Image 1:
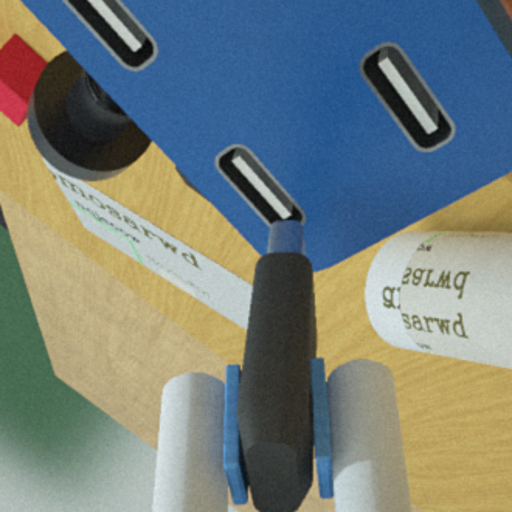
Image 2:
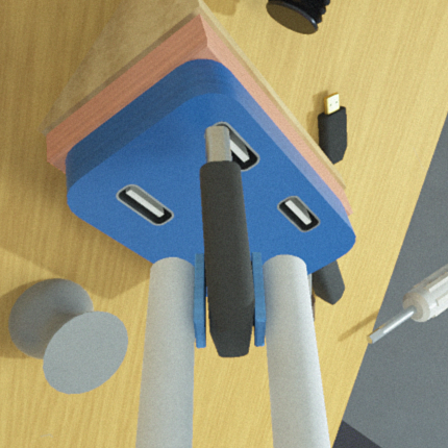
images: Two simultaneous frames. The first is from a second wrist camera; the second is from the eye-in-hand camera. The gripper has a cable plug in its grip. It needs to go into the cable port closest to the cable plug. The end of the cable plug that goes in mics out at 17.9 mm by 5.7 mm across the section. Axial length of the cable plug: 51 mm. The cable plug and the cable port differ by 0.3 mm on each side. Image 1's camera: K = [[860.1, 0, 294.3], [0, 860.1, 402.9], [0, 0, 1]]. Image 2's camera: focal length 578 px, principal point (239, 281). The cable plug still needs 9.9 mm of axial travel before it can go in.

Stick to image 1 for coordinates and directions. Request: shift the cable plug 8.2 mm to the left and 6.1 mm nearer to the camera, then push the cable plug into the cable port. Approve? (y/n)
No. Swing the cable plug's rear end 5 degrees to the left and 7 degrees further from the camera, pivoting on its leading end. Twist it 34 degrees anticlockwise, as seen from its rear end. Then make that move, and push it straight in.
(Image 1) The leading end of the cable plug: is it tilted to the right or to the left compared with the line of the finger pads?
Right
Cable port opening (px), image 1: (261, 190)
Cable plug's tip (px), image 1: (289, 265)
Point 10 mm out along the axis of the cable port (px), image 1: (250, 224)
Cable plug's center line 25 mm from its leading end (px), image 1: (283, 355)
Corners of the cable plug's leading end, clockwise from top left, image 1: (268, 220), (302, 219), (309, 306), (277, 307)
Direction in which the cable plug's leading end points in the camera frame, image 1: [0.04, -0.67, 0.74]
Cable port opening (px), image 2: (232, 147)
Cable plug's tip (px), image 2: (217, 152)
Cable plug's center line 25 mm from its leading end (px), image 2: (224, 237)
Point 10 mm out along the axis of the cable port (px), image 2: (240, 173)
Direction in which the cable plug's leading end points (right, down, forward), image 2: [-0.08, -0.87, 0.49]
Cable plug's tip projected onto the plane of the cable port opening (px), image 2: (209, 125)
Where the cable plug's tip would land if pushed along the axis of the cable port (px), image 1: (298, 230)
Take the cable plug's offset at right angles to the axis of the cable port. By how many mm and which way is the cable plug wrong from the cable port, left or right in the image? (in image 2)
4.2 mm left
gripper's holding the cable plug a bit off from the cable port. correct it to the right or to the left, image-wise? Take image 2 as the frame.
to the right
